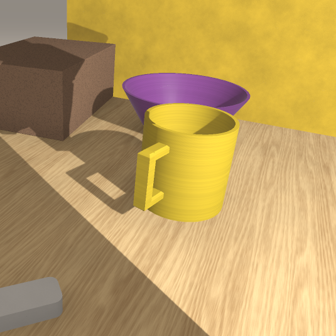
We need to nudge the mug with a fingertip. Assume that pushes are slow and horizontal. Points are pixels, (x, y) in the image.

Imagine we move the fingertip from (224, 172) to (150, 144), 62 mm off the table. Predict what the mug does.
It slides, and turns clockwise by about 40° (seen from above).
